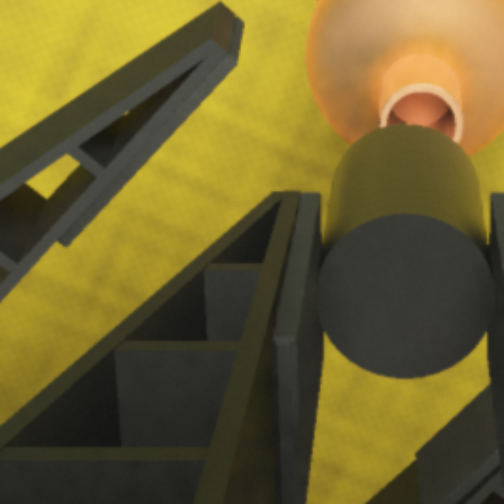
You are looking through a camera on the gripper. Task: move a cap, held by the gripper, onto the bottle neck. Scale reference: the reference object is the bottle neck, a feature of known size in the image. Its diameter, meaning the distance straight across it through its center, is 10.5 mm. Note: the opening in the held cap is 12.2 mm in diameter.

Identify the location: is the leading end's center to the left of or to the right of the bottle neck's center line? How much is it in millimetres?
2.0 mm left
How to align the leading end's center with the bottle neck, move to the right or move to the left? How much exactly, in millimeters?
2.0 mm right
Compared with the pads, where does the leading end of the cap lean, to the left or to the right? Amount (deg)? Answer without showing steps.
0 degrees
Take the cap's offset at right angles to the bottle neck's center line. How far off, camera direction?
0.6 mm too far from the camera.
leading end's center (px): (405, 194)
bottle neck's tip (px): (421, 125)
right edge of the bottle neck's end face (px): (463, 124)
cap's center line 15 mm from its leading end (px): (405, 244)
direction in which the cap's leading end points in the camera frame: [0.00, -0.33, 0.94]
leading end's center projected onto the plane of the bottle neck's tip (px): (405, 130)
